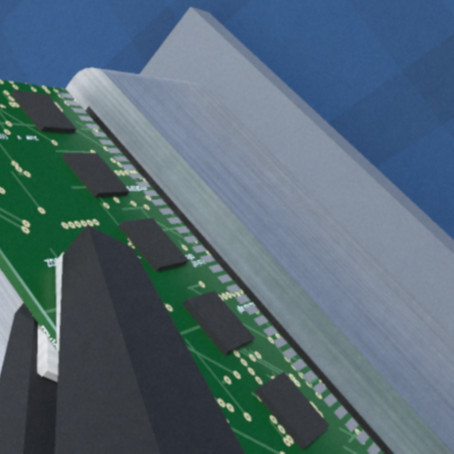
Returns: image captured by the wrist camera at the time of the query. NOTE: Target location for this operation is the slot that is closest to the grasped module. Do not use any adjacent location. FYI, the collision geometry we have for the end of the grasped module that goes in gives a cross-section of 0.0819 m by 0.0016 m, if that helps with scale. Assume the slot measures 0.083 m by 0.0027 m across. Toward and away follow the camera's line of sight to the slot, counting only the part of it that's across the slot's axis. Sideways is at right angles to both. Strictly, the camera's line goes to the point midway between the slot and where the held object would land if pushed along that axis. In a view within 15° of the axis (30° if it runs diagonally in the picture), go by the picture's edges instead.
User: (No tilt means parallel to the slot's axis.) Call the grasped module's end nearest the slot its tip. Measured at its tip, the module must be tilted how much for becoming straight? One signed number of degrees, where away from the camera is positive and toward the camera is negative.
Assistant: -2°
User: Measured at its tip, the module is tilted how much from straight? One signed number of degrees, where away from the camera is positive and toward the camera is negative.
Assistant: +2°
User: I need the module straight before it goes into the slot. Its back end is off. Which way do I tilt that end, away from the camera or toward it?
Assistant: Away from the camera.
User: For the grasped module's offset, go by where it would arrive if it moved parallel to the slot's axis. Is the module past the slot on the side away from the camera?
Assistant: Yes
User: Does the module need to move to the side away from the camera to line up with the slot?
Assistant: No
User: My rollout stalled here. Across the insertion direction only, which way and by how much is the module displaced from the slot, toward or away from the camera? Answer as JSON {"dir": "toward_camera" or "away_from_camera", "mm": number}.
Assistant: {"dir": "away_from_camera", "mm": 1.8}
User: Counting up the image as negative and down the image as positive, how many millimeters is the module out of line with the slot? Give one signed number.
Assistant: -4.6 mm
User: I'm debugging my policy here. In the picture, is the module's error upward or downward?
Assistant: Upward
